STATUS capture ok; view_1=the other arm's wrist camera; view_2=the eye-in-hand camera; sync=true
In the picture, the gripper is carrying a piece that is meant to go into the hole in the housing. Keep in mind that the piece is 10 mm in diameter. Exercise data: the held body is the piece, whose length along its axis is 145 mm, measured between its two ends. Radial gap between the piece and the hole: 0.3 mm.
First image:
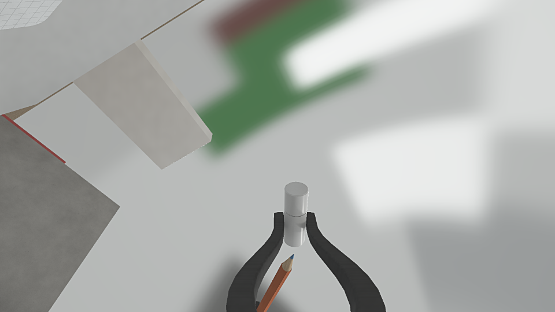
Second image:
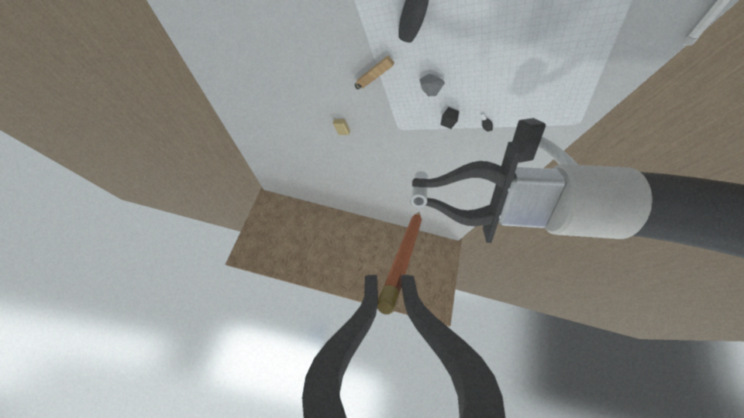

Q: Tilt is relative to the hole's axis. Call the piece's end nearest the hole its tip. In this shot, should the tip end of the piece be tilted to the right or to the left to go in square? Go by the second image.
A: It should be tilted to the left.
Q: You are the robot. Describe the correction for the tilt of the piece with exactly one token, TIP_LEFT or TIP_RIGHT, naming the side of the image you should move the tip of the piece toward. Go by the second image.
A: TIP_LEFT
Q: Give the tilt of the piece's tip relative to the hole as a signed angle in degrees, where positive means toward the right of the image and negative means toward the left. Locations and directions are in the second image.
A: +5°
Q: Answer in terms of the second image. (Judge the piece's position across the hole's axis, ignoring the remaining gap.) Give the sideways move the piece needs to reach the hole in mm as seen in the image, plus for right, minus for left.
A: -2 mm
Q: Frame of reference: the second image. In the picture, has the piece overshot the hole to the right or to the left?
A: It has overshot to the right.
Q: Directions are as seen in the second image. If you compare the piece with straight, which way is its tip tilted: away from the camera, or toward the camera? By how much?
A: Away from the camera, 17 degrees
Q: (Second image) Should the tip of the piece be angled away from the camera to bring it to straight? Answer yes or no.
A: no
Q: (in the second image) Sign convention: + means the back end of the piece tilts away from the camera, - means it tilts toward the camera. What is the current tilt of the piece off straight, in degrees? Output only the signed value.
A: -17
